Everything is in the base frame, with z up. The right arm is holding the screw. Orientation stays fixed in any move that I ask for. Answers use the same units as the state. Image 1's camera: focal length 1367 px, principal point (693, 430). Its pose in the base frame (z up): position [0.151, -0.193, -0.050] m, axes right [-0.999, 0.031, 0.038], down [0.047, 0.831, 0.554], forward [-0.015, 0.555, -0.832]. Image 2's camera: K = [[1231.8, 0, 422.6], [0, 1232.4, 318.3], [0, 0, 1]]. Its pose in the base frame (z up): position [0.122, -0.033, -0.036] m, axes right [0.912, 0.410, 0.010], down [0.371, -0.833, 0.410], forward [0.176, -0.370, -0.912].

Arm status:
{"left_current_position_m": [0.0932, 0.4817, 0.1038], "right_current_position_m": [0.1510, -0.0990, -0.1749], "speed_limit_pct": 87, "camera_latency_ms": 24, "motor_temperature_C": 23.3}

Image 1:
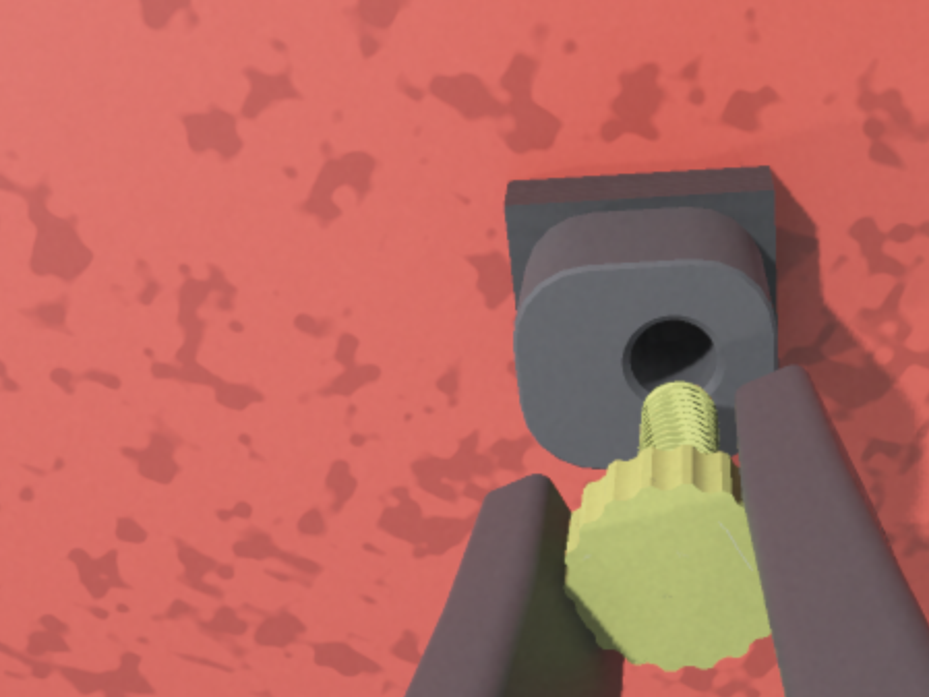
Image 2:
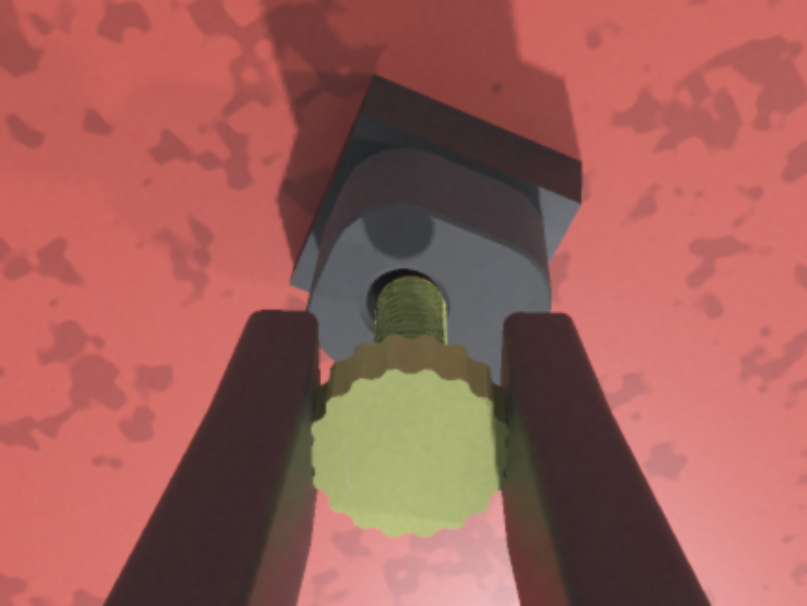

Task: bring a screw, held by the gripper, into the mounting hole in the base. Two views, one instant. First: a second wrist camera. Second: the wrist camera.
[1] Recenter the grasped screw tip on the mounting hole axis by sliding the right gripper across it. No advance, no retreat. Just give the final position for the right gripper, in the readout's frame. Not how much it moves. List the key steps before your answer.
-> Now at [0.1510, -0.0990, -0.1749]
Move by [0.0004, -0.0041, -0.0004]
x: 0.1510 + 0.0004 = 0.1514
y: -0.0990 - 0.0041 = -0.1031
z: -0.1749 - 0.0004 = -0.1753
So: [0.1514, -0.1031, -0.1753]
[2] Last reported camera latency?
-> 24 ms
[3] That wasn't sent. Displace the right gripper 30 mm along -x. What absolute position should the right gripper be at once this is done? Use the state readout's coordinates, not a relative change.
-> [0.1210, -0.0990, -0.1749]
